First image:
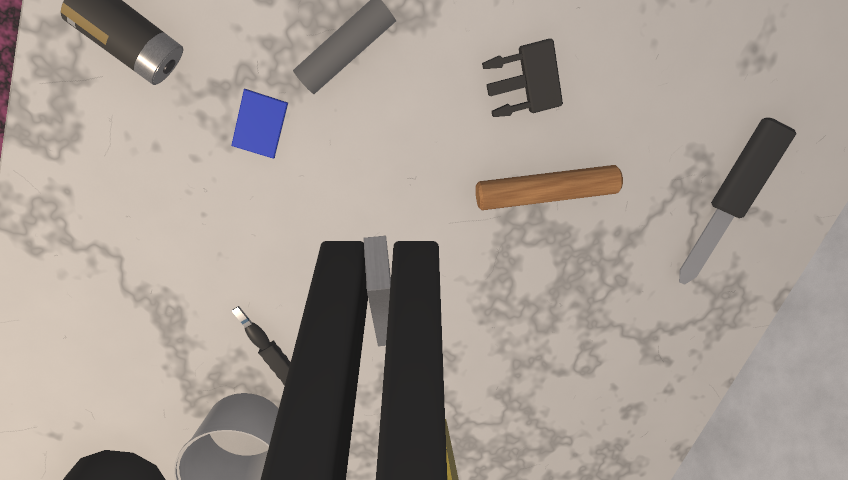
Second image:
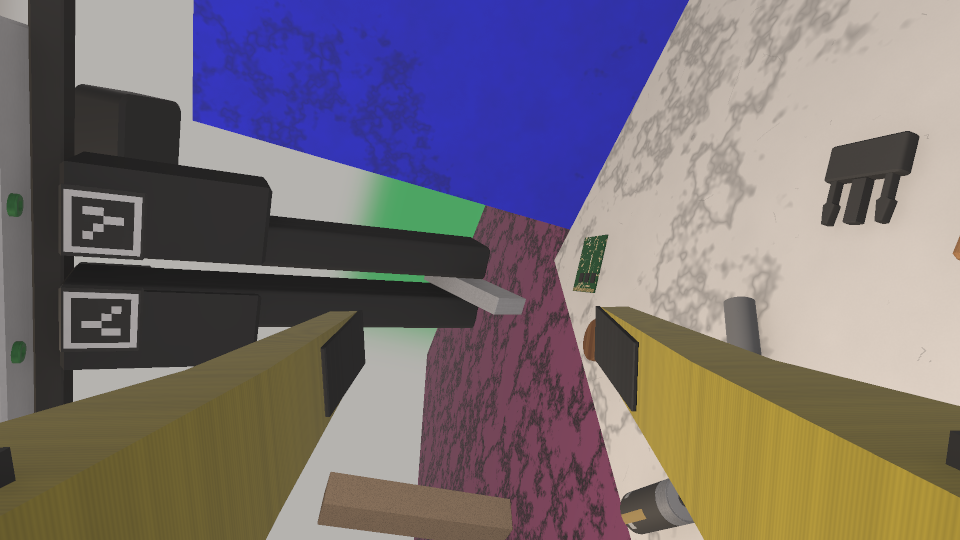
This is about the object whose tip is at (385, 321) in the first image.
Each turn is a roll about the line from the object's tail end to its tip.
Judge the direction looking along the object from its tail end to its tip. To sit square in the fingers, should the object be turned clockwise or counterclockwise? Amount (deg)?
clockwise, 6.7°
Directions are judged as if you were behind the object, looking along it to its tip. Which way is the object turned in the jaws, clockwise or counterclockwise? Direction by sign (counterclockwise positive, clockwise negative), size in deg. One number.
6.7
